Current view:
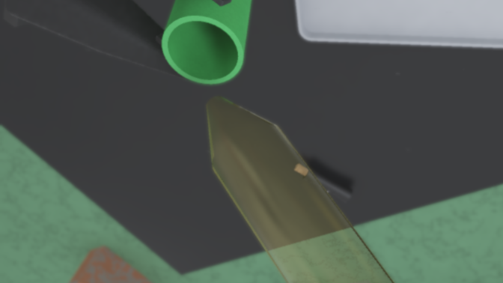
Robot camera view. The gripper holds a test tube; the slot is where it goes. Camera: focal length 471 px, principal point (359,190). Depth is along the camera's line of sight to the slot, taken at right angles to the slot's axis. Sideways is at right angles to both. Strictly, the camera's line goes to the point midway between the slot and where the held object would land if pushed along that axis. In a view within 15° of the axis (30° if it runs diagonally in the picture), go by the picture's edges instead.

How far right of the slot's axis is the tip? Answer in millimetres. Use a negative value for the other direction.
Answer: 6
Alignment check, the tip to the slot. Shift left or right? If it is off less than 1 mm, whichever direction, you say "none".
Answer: Left
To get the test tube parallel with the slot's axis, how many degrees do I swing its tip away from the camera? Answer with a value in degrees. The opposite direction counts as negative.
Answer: 1.1
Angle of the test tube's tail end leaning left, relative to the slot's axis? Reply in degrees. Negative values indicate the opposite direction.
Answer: -34.3
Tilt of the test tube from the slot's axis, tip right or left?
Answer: Left
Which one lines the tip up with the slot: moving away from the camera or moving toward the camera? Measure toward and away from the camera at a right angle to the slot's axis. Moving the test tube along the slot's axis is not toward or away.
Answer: Away
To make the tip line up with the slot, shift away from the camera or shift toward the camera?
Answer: Away
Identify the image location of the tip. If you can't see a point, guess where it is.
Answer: (214,102)
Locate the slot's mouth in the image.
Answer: (203,52)
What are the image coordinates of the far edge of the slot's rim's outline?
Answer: (198,78)
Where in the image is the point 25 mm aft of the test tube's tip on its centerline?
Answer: (257,164)
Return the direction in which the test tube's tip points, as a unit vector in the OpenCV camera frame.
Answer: [-0.58, -0.75, 0.33]
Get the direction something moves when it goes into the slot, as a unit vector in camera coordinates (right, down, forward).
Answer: [-0.08, -0.76, 0.65]
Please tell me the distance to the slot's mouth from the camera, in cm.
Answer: 17.2 cm
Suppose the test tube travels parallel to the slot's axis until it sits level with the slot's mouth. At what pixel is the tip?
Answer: (224,49)
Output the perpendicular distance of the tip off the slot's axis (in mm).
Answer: 7
